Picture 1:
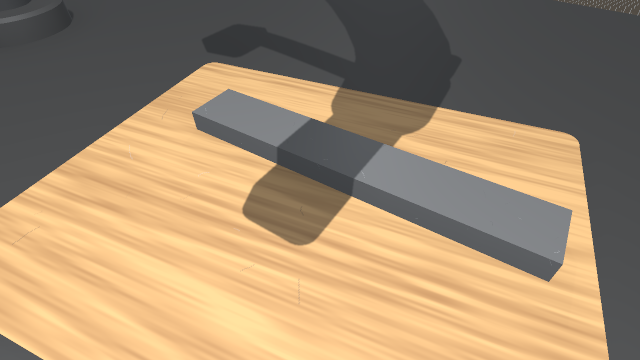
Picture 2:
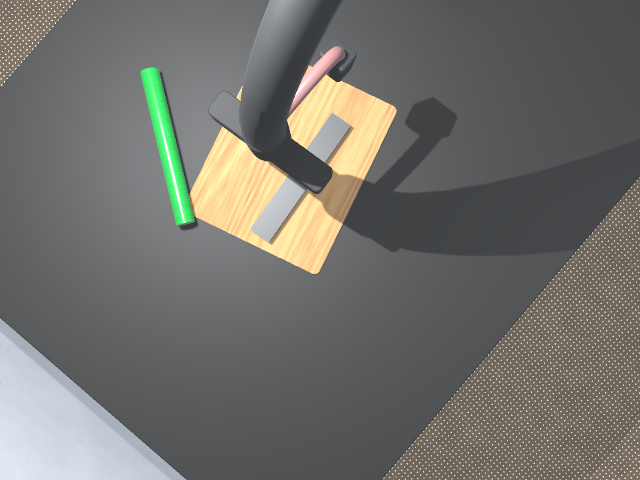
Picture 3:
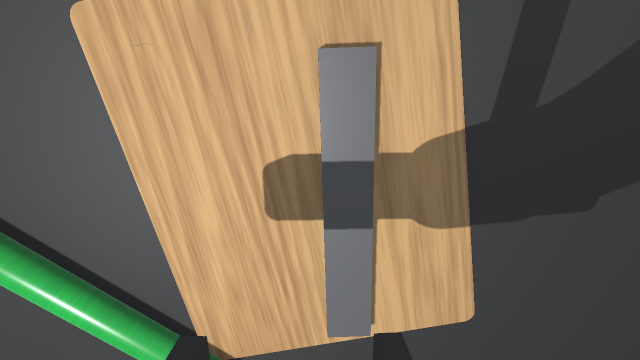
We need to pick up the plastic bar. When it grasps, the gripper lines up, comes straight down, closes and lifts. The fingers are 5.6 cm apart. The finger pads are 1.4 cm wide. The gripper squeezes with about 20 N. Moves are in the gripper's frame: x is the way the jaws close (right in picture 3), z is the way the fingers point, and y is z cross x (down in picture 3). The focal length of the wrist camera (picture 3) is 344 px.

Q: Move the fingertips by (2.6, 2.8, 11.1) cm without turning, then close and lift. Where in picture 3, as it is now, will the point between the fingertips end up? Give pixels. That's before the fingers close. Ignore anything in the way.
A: (343, 249)

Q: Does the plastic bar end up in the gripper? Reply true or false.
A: true

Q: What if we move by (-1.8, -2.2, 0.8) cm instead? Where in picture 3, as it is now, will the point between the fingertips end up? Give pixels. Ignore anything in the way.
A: (236, 282)

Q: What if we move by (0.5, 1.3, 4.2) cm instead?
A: (308, 299)
